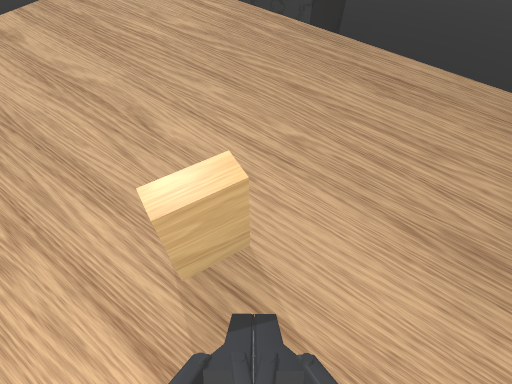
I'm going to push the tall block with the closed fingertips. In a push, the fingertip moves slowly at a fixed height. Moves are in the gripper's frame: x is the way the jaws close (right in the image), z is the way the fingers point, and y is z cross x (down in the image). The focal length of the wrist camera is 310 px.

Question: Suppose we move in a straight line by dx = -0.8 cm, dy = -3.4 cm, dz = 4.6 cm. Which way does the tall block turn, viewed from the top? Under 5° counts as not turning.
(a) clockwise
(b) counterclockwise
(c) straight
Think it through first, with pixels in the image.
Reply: The push goes from (253, 330) to (241, 228).
In the image, it goes mostly up.
The center of mass is at (203, 222). Projected to the push's height, it's at (208, 242).
The push's line passes right of the center of mass.
Pushing up, right of the center of mass, turns it counterclockwise.
Answer: b
